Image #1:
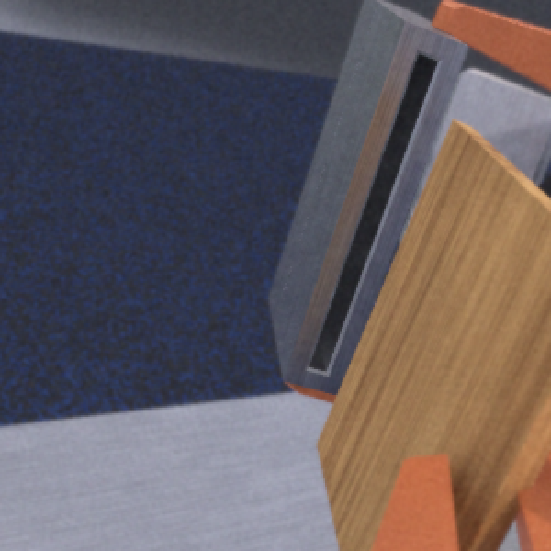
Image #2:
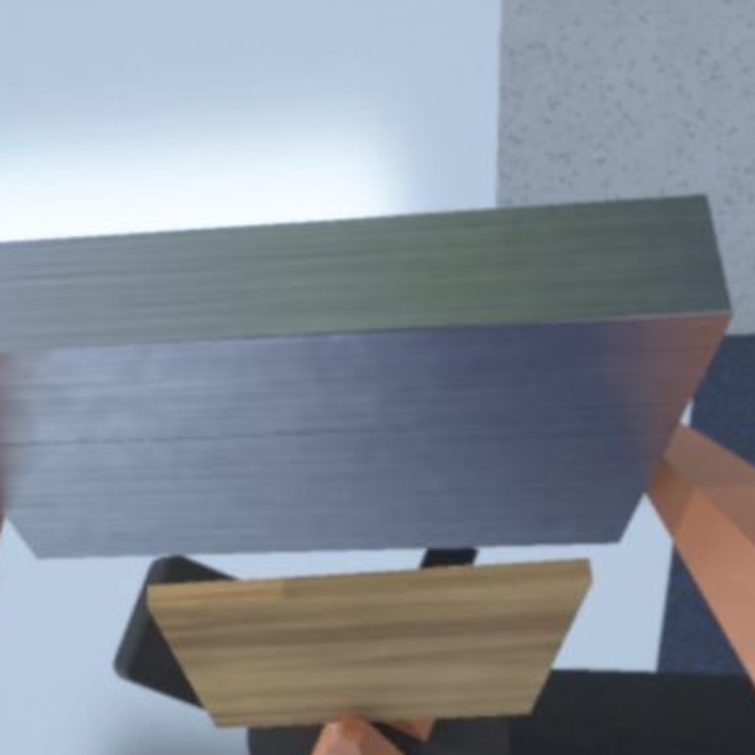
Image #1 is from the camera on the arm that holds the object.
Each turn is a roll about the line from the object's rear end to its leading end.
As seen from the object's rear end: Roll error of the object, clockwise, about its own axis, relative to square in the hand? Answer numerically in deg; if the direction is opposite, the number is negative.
27.9
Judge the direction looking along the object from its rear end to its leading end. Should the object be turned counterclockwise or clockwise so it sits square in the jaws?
counterclockwise
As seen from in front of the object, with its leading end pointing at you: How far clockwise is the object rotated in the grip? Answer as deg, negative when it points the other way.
-27.9
